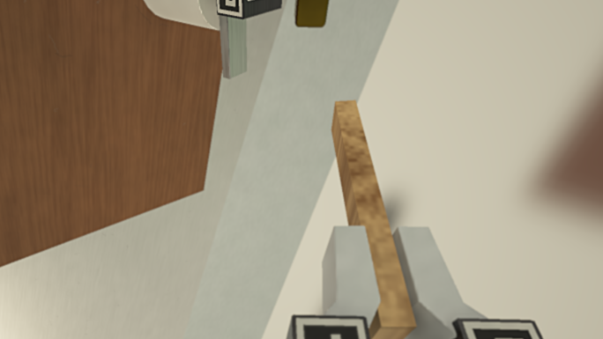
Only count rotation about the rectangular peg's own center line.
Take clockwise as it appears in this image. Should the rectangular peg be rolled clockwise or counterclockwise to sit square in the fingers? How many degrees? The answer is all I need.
clockwise, 4°
